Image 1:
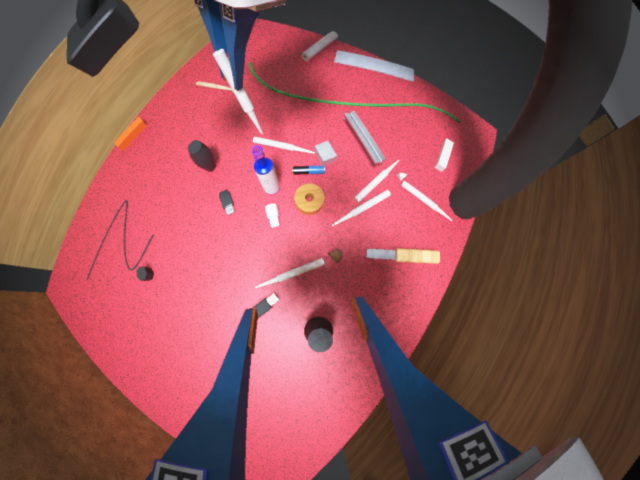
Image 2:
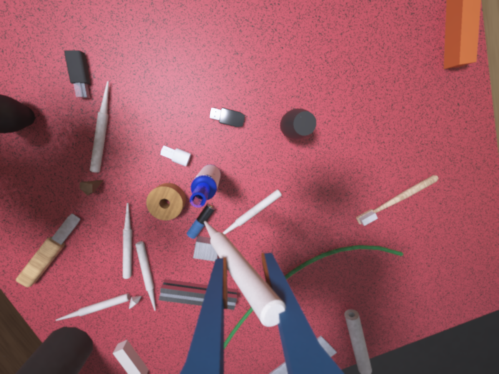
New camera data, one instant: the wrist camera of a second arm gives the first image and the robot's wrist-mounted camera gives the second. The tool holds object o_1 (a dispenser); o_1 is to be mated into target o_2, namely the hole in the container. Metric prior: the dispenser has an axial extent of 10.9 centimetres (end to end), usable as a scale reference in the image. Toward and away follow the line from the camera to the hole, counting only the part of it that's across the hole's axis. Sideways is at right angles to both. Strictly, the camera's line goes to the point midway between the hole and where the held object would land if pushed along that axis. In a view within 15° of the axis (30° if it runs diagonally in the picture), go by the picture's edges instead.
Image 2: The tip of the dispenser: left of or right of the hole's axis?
Right
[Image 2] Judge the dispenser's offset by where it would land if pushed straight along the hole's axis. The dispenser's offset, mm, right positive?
11.4 mm
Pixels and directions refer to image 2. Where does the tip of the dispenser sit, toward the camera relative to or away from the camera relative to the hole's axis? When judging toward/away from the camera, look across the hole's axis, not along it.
Away
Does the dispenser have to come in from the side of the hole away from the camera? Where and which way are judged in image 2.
Yes
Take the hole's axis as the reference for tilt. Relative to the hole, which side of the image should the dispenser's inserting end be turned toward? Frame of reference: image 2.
Right
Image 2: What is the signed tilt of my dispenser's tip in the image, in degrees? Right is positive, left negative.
-17°
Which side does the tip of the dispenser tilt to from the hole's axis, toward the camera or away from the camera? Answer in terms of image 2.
Away
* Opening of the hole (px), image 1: (256, 149)
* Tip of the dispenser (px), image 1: (262, 133)
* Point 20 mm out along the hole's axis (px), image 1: (253, 140)
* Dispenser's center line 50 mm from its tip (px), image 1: (243, 99)
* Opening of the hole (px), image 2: (197, 200)
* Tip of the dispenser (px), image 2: (205, 222)
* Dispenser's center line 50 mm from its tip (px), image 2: (224, 248)
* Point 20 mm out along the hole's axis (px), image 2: (194, 207)
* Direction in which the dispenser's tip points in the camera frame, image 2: [-0.40, -0.17, 0.90]
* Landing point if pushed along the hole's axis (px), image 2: (206, 216)
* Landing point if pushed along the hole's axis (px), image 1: (263, 139)
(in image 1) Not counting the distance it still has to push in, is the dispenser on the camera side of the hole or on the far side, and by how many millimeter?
On the far side, 10.3 mm.
